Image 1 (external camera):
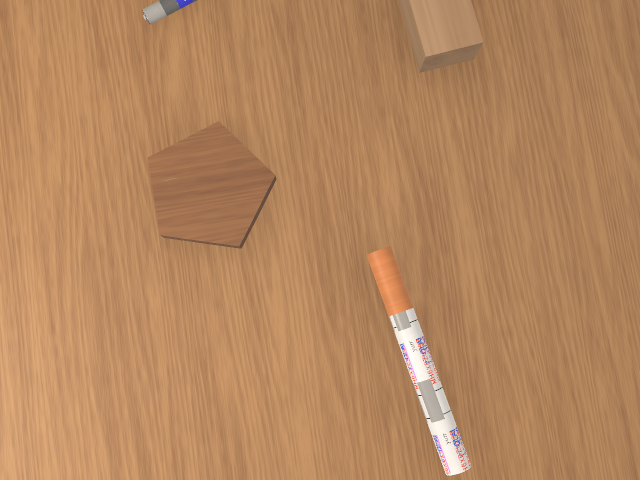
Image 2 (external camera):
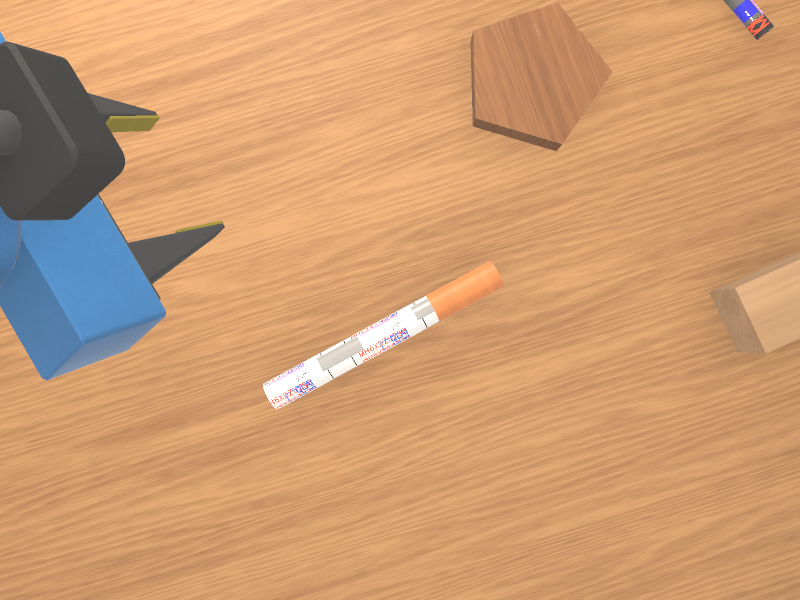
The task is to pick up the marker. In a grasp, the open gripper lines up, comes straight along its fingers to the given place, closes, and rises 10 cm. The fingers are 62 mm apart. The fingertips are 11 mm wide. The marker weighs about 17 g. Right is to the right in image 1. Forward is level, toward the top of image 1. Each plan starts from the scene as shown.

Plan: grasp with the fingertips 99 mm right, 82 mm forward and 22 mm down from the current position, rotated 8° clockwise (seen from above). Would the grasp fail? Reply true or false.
false

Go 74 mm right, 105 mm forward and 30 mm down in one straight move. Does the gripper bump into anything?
Yes

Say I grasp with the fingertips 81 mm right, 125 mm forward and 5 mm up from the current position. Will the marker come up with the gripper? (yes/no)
no

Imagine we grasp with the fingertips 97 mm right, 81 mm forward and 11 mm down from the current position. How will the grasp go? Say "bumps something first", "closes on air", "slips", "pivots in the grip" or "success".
closes on air

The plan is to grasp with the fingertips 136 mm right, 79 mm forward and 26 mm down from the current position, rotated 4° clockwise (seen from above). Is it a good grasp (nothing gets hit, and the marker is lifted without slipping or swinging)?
No.

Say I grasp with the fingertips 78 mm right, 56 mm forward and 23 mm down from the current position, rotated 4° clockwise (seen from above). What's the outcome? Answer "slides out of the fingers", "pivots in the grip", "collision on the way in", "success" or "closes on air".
collision on the way in

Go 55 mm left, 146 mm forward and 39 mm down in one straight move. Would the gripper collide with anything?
Yes

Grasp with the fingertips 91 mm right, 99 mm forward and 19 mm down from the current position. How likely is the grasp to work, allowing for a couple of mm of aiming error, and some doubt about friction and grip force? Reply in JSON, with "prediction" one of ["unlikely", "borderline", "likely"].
{"prediction": "borderline"}

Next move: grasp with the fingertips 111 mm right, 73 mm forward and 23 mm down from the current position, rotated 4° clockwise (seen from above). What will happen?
It's held firmly, and lifts cleanly.

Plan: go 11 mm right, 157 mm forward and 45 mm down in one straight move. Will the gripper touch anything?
Yes.

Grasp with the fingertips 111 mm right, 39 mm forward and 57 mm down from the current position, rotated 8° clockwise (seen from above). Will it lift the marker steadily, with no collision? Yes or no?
No
